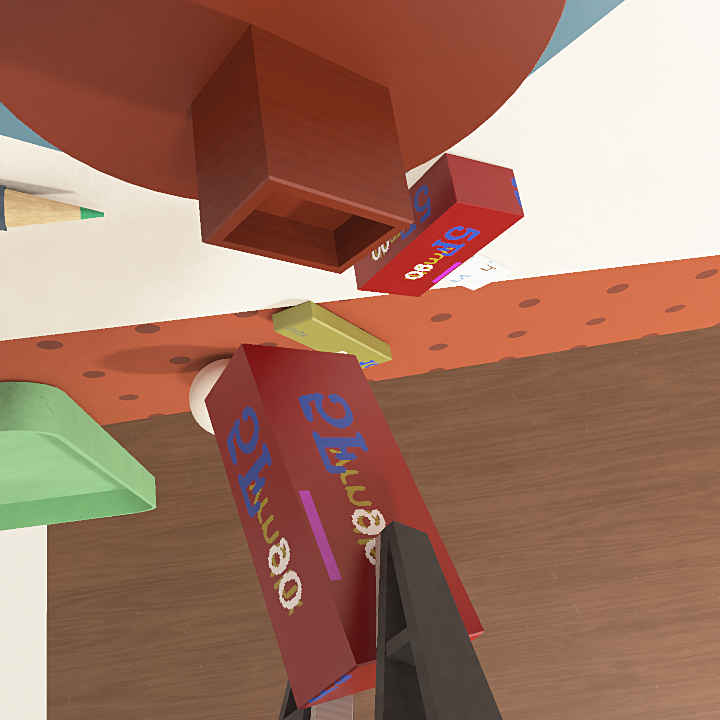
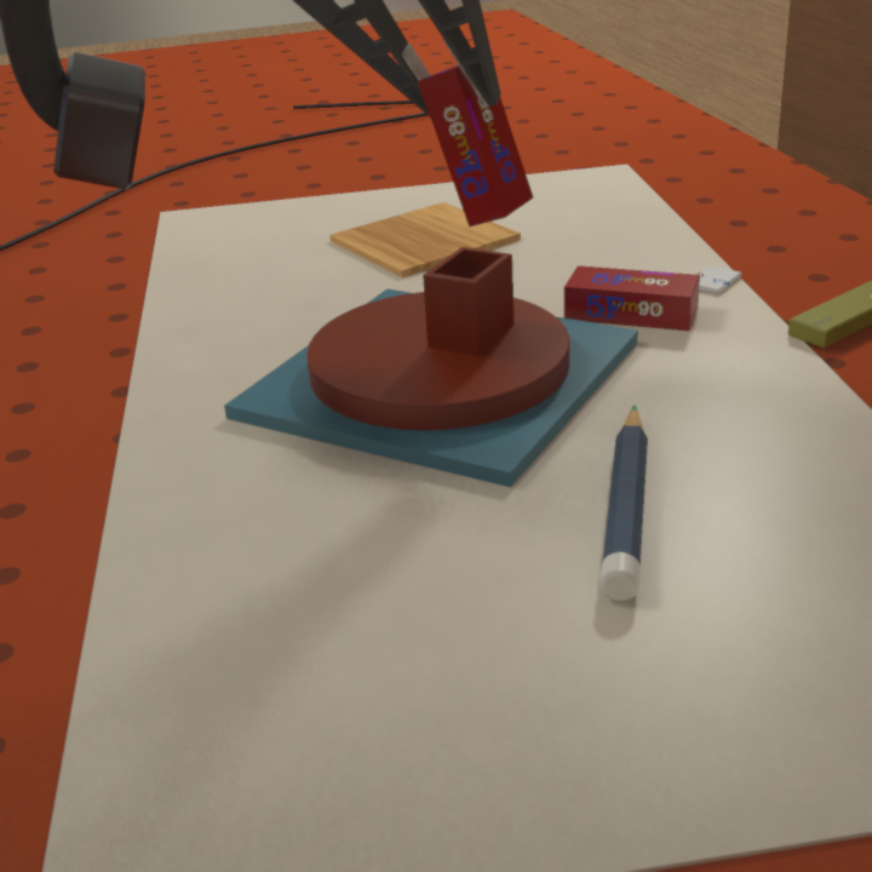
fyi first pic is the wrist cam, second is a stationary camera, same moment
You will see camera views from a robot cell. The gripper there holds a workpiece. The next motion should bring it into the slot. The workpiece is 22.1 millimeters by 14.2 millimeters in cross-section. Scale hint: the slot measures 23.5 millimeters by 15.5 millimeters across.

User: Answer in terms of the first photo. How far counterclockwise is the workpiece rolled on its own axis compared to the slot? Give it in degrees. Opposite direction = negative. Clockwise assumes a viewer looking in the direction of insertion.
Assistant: 1
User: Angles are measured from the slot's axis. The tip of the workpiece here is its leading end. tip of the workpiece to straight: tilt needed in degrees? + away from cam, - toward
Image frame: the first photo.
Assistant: -15°
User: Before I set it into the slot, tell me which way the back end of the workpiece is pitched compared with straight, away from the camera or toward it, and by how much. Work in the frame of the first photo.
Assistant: Toward the camera by 15°
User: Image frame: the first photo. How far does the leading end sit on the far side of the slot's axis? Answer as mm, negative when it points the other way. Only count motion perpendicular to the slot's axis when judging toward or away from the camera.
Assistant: 11
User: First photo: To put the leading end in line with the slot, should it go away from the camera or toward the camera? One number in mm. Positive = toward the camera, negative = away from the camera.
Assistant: 11
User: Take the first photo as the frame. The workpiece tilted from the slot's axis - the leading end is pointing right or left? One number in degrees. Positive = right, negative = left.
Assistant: -13
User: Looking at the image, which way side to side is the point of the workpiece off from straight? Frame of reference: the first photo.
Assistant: Left
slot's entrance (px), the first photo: (310, 233)
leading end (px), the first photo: (281, 375)
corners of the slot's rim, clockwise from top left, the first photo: (222, 240), (274, 190), (395, 226), (338, 267)
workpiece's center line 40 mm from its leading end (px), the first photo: (369, 604)
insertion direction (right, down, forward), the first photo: [-0.14, -0.94, 0.32]
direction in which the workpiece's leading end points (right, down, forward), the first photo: [-0.36, -0.77, 0.53]
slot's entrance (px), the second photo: (468, 263)
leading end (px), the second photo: (501, 212)
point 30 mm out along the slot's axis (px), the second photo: (464, 179)
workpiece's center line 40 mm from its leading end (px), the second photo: (461, 94)
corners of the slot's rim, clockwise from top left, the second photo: (432, 272), (464, 249), (503, 254), (472, 279)
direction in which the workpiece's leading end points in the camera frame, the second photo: [0.34, 0.89, 0.30]
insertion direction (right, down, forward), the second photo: [0.06, 0.86, 0.50]
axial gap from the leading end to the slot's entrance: 20 mm
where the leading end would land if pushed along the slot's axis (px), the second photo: (503, 268)
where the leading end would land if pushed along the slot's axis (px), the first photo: (269, 269)
